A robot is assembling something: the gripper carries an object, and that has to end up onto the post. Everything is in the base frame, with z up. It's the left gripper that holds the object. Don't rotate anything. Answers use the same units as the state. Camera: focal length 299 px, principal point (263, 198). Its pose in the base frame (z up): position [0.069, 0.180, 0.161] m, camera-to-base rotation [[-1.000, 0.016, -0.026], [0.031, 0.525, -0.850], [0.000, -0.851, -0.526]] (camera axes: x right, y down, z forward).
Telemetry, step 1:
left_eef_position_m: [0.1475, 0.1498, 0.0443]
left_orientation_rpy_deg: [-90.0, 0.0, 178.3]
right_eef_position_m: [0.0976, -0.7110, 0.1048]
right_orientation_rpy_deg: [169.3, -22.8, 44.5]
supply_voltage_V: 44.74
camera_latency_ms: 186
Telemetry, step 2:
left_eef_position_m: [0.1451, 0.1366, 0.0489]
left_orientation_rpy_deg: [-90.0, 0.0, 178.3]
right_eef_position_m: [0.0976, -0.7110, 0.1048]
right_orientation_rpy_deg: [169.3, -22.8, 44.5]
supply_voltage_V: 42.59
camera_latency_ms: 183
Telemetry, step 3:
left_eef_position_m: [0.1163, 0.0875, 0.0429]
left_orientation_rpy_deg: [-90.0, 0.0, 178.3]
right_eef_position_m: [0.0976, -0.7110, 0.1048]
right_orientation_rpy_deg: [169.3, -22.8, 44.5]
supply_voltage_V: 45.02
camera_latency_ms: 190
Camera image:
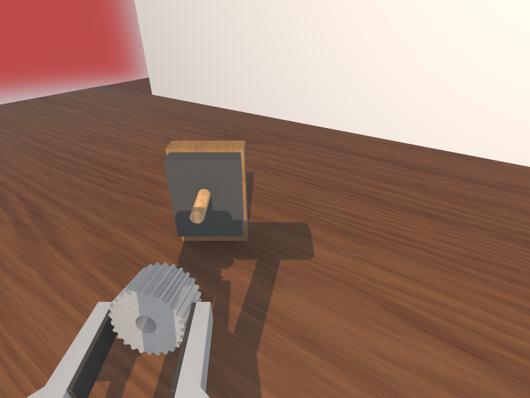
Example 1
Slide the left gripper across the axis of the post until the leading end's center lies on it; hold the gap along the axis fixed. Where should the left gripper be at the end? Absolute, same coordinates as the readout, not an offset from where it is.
[0.1099, 0.0877, 0.0539]
